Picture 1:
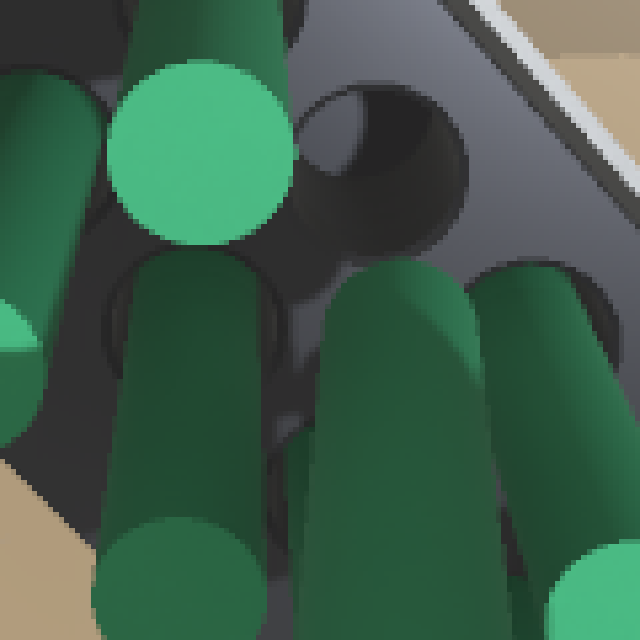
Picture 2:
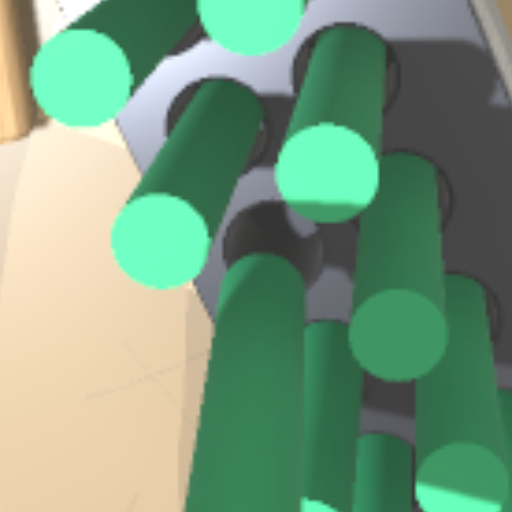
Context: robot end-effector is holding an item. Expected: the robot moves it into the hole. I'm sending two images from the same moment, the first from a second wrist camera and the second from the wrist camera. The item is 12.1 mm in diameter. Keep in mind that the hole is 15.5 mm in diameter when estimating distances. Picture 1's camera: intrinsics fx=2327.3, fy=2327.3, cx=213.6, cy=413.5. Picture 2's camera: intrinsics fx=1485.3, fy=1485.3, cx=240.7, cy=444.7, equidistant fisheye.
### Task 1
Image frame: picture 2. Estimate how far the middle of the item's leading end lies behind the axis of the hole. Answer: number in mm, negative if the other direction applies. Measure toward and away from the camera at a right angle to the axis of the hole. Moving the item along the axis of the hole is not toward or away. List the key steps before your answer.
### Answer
Picture 2: leading end at (262, 293), hole at (274, 250)
Picture 1: leading end at (399, 333), hole at (374, 175)
Let g be the gap along the axis, d the offset away from picture 2's camera, and s the offset to the right in picture 2
s ≈ 0.0 mm
In picture 2 it looks 6.4 mm out along the axis: 0.32 g + 0.95 d = 6.4
In picture 1 it looks 12.4 mm out along the axis: 0.25 g - 0.95 d - 0.17 s = 12.4
Solving: g = 33.0 mm, d = -4.4 mm
Answer: -4.4

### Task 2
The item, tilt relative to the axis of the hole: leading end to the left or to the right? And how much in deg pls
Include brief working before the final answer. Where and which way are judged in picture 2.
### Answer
Leading end at (262, 293)
50 mm back along its center line: (248, 454)
If it were straight, that would be at (221, 446)
The difference has a component of 28.1 px to the right
At about 9.09 px/mm, that's 28.1 / 9.09 = 3.1 mm
Its back end leans asin(3.1 / 50) = 4° that way, so its leading end points to the left
Answer: left, 4 deg

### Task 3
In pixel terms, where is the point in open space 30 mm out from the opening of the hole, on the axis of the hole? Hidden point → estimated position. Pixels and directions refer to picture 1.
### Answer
(395, 269)

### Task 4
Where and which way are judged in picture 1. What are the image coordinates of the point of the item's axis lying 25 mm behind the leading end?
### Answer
(401, 448)

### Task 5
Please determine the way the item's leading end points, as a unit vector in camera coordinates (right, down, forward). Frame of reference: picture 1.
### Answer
[0.07, -0.34, 0.94]

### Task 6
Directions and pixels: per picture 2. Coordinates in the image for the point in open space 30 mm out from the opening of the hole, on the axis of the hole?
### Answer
(257, 314)

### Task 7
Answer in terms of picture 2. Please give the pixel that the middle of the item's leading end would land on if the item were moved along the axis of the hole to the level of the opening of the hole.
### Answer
(281, 225)

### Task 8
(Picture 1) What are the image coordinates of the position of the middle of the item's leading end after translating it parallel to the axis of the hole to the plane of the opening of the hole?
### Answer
(376, 222)
